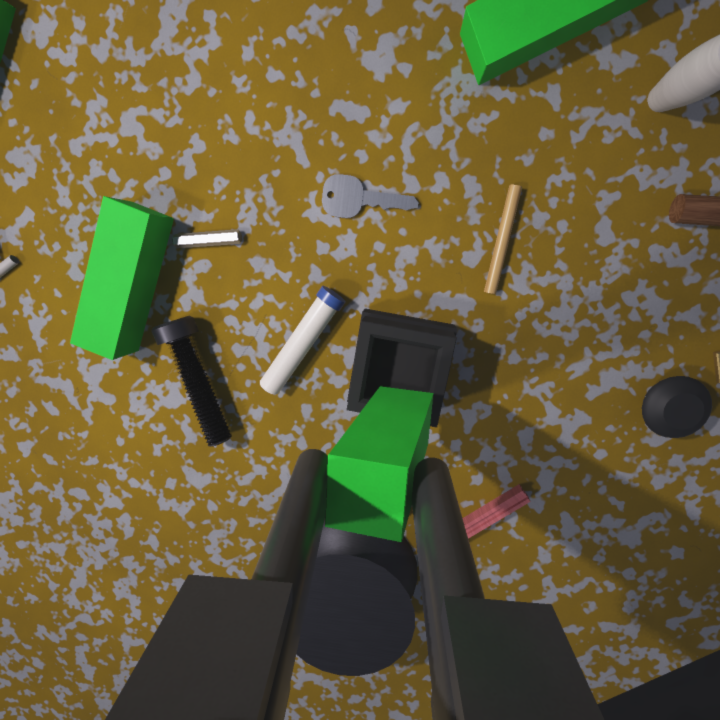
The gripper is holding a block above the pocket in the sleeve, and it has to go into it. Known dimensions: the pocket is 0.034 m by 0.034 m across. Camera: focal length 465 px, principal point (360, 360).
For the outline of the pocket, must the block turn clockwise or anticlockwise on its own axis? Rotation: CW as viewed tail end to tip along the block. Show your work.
Across its tip, its midline runs from (378, 411) to (430, 418)
Matched to the pocket, that would run from (378, 408) to (430, 421)
So it's rolled about 6° anticlockwise
Answer: clockwise
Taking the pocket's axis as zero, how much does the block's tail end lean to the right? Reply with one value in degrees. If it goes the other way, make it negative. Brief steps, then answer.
Tip at (404, 414)
50 mm back along its center line: (385, 454)
If it were straight, that would be at (403, 456)
The difference has a component of 17.3 px to the left
At about 2.48 px/mm, that's 17.3 / 2.48 = 7.0 mm
Its tail end leans asin(7.0 / 50) = 8° that way, so its tip points to the right
Answer: -8
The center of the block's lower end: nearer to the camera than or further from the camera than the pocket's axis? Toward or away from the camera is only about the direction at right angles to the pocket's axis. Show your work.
Tip at (404, 414), pocket at (399, 375)
Gap along the axis ≈ 11.6 mm
Pushed straight in, it lands at (404, 407)
Its miss has a component of 32.1 px further from the camera
Scale that way ≈ 1.82 px/mm
Offset = 32.1 / 1.82 = 17.6 mm
Answer: further
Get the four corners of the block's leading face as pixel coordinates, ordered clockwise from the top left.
(380, 386), (433, 393), (428, 443), (376, 435)
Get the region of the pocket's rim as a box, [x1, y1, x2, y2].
[362, 338, 438, 411]
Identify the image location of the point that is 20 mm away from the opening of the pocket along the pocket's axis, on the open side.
(399, 385)
